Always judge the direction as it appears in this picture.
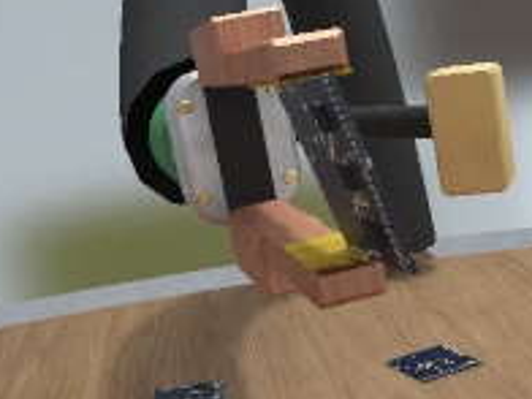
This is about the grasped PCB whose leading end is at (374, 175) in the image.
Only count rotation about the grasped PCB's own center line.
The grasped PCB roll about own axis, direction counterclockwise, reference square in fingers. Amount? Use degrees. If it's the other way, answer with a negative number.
14
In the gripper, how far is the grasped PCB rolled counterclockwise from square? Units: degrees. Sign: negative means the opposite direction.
14
